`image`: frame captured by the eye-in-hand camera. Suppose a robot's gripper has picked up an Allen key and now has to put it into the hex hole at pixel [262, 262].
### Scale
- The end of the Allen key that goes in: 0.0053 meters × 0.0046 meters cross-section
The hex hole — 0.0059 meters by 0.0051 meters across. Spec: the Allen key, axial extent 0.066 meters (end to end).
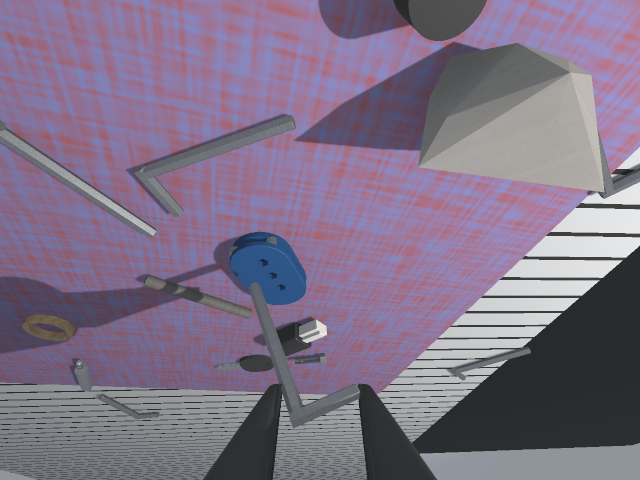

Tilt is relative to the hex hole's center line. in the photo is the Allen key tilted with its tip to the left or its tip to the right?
left

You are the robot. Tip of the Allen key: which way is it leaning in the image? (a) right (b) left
b

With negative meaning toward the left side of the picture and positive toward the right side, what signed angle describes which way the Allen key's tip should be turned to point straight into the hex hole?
+18.2°

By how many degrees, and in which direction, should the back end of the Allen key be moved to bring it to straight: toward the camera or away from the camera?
10.8°, away from the camera

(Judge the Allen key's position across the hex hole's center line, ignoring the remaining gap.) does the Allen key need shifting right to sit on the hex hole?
yes

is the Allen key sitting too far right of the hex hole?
no

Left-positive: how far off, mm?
2.9 mm

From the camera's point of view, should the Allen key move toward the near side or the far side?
Toward the near side.

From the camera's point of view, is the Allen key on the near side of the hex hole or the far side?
The far side.
